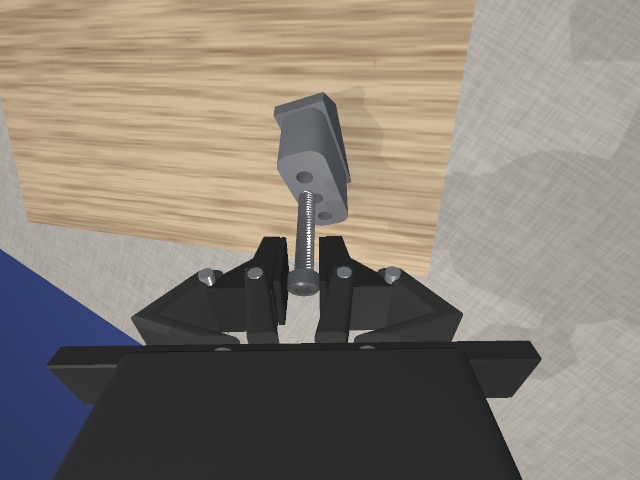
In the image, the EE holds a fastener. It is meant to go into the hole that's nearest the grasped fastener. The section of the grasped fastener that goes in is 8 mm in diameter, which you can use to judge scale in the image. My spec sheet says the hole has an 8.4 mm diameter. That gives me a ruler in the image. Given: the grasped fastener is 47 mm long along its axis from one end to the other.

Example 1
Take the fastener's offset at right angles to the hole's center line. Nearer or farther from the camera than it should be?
nearer
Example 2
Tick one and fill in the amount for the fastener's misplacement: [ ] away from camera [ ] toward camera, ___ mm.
Toward camera, 3.6 mm
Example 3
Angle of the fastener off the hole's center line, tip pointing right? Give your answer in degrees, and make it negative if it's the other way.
0
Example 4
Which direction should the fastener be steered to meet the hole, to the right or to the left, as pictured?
It should be steered to the left.
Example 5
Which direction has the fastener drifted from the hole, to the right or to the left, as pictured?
It has drifted to the right.
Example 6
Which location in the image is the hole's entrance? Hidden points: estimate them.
[304, 177]
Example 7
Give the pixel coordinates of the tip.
[307, 196]
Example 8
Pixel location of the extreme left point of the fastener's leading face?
[299, 195]
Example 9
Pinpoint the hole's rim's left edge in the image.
[296, 177]
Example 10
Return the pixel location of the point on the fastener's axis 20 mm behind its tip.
[305, 232]
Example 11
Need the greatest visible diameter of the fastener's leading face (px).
17
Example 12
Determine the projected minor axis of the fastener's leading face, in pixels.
11
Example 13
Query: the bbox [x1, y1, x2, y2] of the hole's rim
[296, 171, 313, 183]
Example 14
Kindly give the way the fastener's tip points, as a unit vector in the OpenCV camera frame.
[0.01, -0.85, 0.53]
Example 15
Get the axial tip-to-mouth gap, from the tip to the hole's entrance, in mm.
15.1
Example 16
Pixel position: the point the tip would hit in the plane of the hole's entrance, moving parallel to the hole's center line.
[308, 172]
